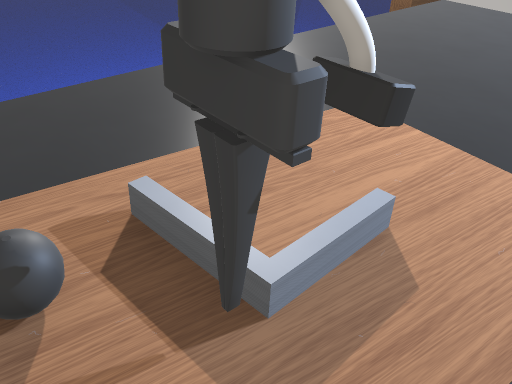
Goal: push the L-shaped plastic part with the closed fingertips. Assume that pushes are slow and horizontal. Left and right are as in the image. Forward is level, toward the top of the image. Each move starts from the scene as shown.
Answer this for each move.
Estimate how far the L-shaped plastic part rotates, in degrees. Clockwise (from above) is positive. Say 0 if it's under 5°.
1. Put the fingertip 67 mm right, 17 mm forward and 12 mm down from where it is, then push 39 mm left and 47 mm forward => 0
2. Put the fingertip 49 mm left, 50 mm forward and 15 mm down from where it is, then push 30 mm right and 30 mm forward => 10
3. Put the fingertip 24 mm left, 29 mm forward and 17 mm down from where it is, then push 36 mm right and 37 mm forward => 0
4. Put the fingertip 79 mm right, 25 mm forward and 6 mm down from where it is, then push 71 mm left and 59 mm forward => 0
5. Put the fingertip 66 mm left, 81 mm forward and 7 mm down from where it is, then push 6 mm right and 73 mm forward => 19
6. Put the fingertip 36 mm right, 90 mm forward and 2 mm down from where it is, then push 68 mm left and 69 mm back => 0
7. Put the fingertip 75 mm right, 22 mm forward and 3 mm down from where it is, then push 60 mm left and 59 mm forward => 0
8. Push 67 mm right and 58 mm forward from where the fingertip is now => -32
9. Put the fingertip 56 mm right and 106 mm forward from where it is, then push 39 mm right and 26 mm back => 12
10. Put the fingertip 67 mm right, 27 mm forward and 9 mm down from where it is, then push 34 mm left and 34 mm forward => 0
